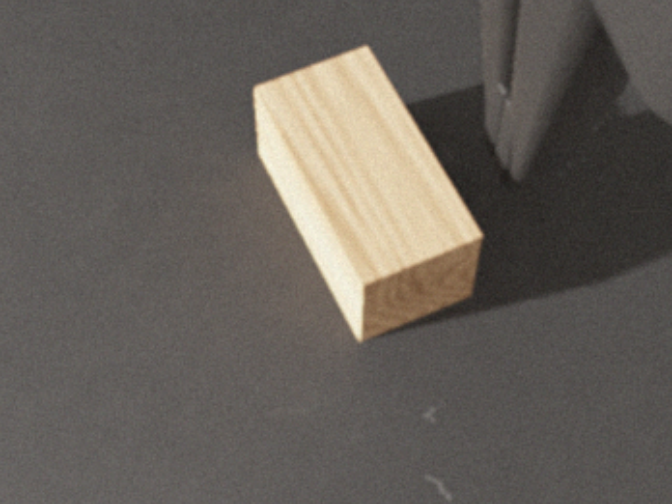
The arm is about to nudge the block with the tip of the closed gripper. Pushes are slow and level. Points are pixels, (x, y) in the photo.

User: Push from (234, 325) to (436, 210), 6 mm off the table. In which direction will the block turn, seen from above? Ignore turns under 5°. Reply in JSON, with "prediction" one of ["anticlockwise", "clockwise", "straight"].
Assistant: {"prediction": "anticlockwise"}
